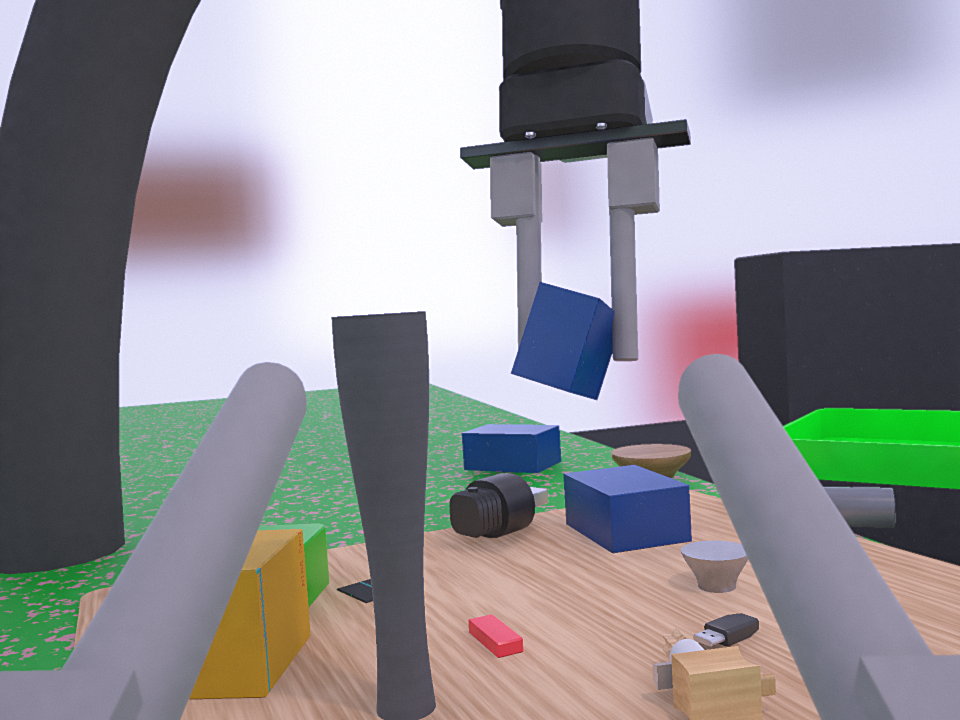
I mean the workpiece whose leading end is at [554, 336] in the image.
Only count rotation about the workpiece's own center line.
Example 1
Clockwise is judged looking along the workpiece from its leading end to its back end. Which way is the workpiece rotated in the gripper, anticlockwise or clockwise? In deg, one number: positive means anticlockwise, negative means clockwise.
-19
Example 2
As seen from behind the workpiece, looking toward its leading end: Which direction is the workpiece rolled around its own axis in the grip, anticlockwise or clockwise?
Anticlockwise
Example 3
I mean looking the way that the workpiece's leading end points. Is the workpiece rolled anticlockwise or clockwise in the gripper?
Anticlockwise
